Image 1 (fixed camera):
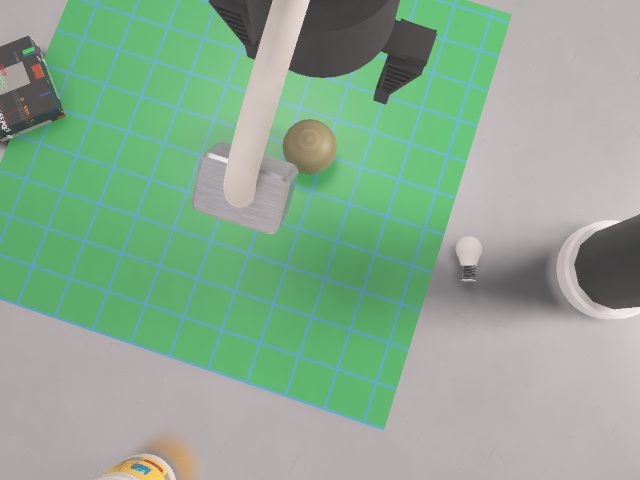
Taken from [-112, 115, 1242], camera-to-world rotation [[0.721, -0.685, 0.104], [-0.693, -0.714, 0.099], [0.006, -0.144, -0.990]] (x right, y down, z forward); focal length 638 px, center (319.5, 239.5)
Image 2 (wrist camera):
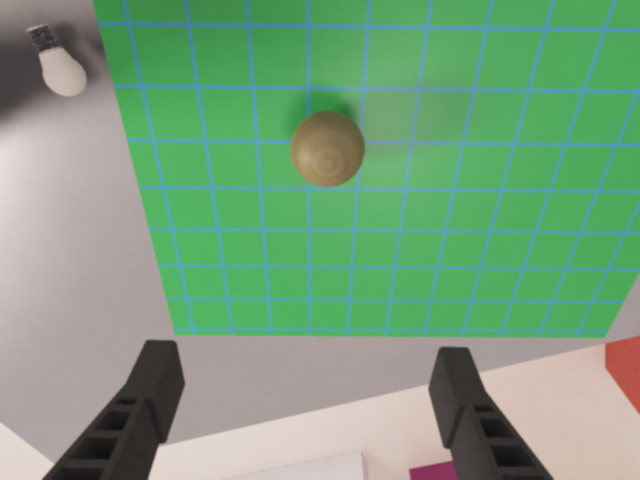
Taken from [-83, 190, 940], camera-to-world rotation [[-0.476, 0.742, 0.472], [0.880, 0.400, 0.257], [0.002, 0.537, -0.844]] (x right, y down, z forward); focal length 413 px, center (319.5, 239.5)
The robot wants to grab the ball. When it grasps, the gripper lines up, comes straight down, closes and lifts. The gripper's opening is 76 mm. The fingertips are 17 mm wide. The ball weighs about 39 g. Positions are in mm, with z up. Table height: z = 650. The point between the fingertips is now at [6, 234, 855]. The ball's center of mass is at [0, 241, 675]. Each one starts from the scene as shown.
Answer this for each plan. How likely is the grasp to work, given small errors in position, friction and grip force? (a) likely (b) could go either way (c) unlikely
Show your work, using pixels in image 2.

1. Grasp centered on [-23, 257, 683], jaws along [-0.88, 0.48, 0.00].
Open fingertips: [317, 165] and [421, 101]
Their height above the table: 33 mm
Way in: a finger hits the ball at [313, 171].
Answer: c

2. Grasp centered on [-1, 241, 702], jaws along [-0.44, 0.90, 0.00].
Open fingertips: [266, 161] and [390, 165]
Their height above the table: 52 mm
Way in: clear.
Between the pads: nothing. They close 2 mm short of it.
Answer: c

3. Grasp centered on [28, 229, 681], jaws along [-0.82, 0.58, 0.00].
Open fingertips: [244, 202] and [343, 156]
Their height above the table: 31 mm
Way in: a finger hits the ball at [341, 158].
Answer: c

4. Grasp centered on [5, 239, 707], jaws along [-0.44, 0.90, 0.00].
Open fingertips: [259, 171] and [384, 175]
Their height above the table: 57 mm
Way in: clear.
Between the pads: nothing. They close 7 mm short of it.
Answer: c

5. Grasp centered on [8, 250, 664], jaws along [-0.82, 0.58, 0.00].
Open fingertips: [285, 181] and [383, 136]
Their height above the table: 14 mm
Way in: clear.
The fingers overlap it by 35 mm from their tips.
Width at the pads: 49 mm
Once gripped, the pads press on it head-on.
Weight: about 39 g
Center of mass: [327, 149], 12 mm horizontally from the middle of where it's gripped
The pads can hold that.
Answer: a

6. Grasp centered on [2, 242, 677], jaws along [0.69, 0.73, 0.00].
Open fingertips: [308, 98] and [343, 202]
Their height above the table: 27 mm
Way in: clear.
The fingers overlap it by 22 mm from their tips.
Width at the pads: 48 mm
Once gripped, the pads press on it about 10° from head-on.
Weight: about 39 g
Center of mass: [327, 149], 1 mm horizontally from the middle of where it's gripped
The pads can hold that.
Answer: a
